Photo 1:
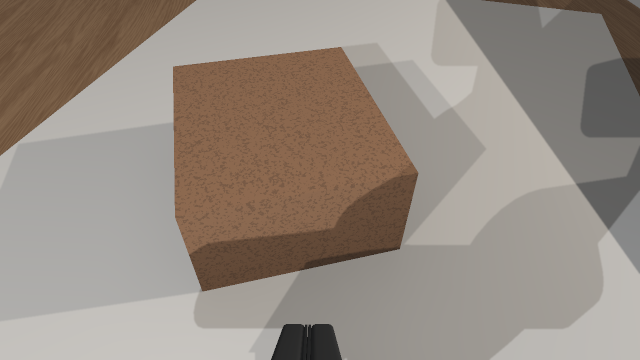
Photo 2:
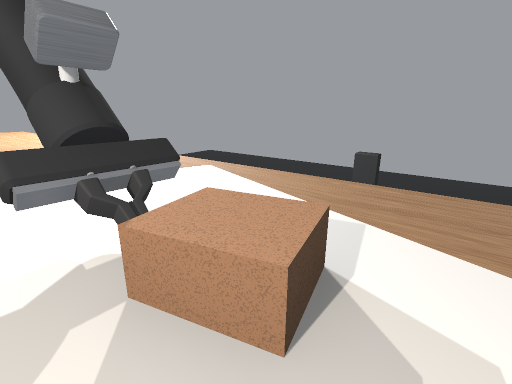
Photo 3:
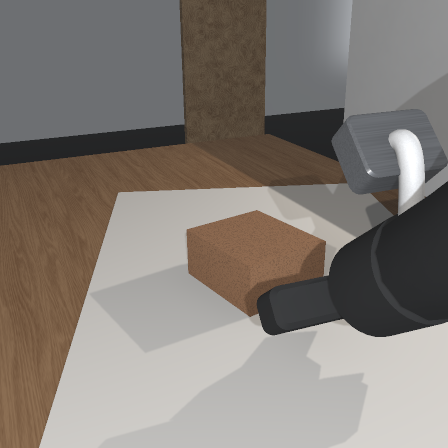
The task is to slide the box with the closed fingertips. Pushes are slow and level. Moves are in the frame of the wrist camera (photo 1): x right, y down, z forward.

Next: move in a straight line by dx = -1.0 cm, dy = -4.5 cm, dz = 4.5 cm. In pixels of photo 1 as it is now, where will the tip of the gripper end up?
(287, 206)

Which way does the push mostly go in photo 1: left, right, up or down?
up

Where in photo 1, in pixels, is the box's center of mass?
(280, 153)

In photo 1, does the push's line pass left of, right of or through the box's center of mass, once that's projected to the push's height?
Through it

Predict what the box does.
It slides along with almost no turn.
